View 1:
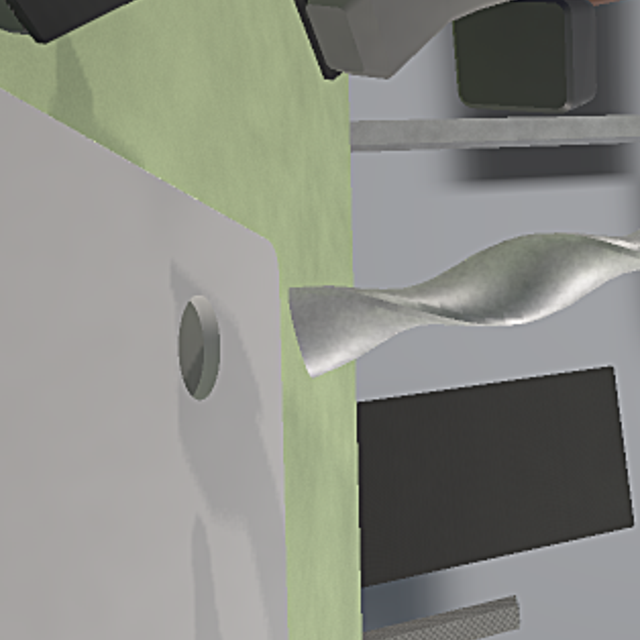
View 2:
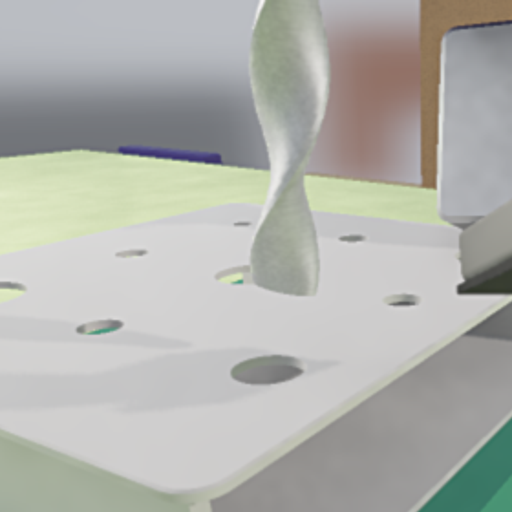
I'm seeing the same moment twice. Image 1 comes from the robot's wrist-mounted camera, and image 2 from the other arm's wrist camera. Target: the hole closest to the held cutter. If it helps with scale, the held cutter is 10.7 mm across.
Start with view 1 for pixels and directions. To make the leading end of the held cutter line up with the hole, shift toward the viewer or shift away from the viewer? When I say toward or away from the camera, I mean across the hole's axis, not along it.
Away

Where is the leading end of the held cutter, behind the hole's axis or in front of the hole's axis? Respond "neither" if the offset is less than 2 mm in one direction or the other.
In front

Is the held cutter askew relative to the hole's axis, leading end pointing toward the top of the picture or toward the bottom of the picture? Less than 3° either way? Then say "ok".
Down

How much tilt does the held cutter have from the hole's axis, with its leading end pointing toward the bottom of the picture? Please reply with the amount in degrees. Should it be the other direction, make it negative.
8

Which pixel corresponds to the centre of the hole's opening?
[201, 347]

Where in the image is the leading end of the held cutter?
[301, 333]

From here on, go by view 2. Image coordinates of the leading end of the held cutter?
[284, 288]

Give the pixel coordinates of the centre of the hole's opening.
[268, 369]

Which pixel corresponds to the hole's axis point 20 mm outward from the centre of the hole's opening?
[252, 241]

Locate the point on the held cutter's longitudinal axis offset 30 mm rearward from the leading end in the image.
[290, 73]

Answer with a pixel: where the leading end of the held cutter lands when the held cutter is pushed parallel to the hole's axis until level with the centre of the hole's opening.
[291, 356]

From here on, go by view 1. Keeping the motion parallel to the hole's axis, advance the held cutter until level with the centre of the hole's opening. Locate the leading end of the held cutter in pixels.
[178, 347]

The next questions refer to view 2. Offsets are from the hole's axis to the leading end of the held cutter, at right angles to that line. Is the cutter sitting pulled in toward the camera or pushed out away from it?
Pushed out away from the camera, 4 mm.

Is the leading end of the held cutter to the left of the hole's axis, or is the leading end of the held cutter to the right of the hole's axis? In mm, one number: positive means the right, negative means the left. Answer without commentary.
4

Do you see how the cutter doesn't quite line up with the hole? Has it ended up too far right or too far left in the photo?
It's ended up too far right.
